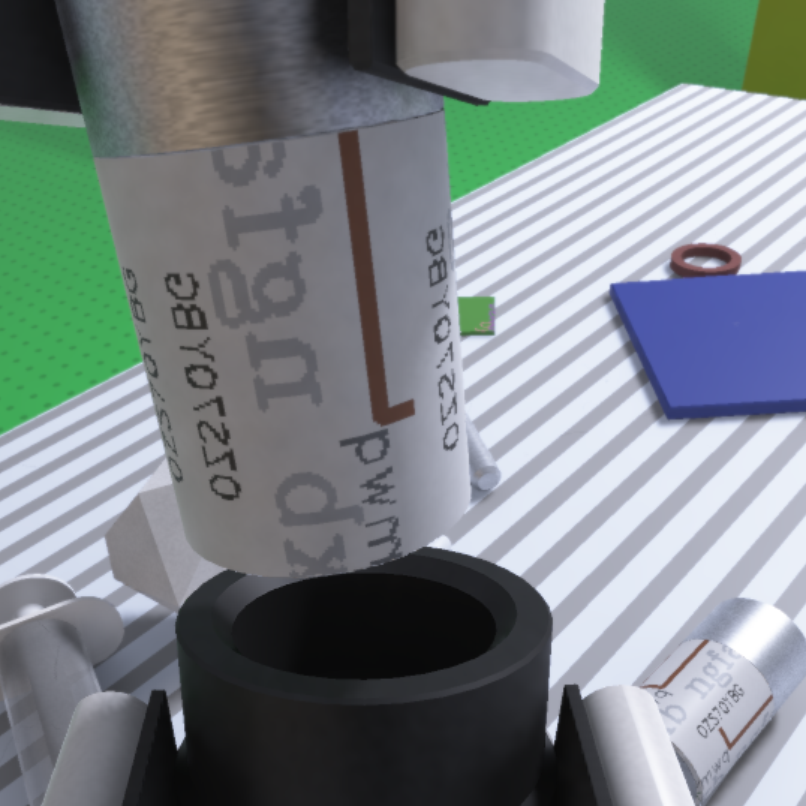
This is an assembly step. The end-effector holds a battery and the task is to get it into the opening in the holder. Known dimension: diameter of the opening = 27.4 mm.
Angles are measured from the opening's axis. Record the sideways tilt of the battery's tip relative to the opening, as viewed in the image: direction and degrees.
Right, 6.4°
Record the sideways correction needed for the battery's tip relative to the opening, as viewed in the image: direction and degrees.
Left, 6.4°
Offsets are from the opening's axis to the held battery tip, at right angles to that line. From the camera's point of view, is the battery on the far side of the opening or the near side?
The near side
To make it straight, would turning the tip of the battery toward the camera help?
Yes
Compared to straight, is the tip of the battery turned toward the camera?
No
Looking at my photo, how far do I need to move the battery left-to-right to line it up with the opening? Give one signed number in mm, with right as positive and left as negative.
+3.3 mm
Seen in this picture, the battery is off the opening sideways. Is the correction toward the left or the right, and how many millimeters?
Toward the right, 3.3 mm
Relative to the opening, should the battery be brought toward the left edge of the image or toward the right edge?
It should be brought toward the right edge.
